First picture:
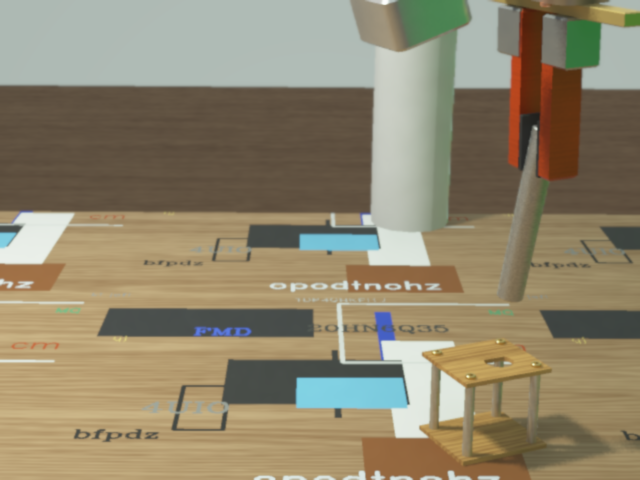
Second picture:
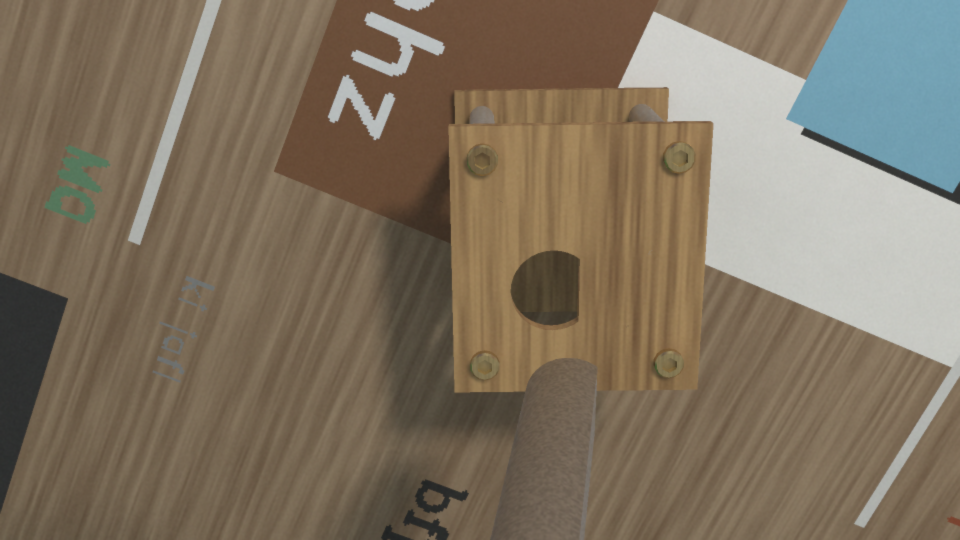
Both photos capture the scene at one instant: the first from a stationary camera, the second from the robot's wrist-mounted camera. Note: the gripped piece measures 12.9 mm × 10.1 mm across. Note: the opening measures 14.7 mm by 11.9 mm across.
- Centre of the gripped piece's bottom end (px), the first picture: [509, 297]
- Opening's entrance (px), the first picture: [499, 361]
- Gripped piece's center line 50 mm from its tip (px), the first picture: [530, 202]
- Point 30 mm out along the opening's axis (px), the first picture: [502, 304]
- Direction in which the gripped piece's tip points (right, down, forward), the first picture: [-0.13, 0.91, 0.40]
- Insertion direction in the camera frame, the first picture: [-0.01, 0.96, 0.29]
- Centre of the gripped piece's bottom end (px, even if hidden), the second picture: [570, 395]
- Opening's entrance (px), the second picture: [552, 290]
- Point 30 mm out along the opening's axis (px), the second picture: [567, 359]
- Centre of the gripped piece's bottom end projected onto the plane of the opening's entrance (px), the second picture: [554, 314]
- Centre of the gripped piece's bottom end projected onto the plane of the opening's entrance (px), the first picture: [506, 359]
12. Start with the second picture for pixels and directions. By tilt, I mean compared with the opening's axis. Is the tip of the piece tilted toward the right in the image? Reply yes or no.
yes
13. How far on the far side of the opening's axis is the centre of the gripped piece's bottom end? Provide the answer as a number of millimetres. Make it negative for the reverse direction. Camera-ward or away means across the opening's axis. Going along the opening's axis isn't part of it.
4.3
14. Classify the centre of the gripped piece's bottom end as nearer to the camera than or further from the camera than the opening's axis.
Further
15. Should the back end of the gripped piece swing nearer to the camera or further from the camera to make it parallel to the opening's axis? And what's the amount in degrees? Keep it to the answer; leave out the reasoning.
Nearer, 2°
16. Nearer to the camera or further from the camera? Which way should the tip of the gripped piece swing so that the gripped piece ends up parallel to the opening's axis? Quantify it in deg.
Further, 2°
